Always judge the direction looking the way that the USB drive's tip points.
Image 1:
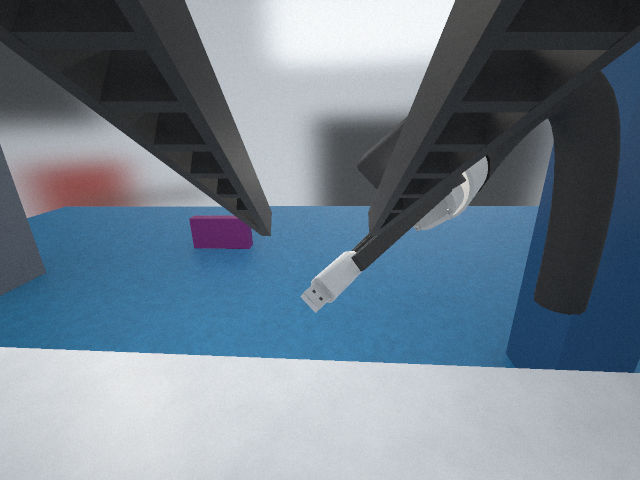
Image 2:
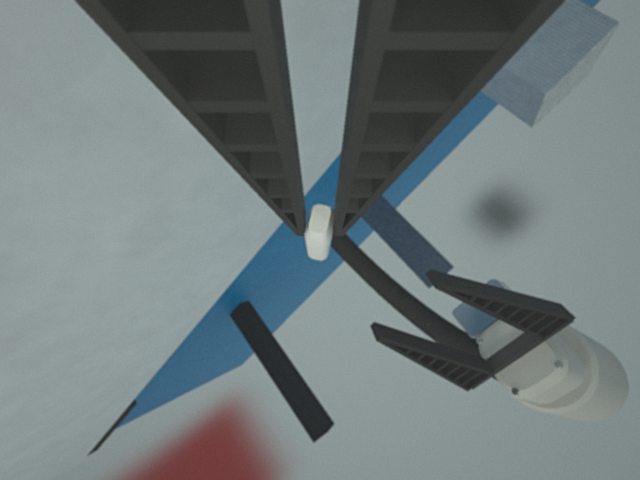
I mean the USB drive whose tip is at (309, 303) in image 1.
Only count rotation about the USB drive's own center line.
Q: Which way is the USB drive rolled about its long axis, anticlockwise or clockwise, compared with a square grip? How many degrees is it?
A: Clockwise, 12°
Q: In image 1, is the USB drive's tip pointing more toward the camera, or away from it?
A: Toward
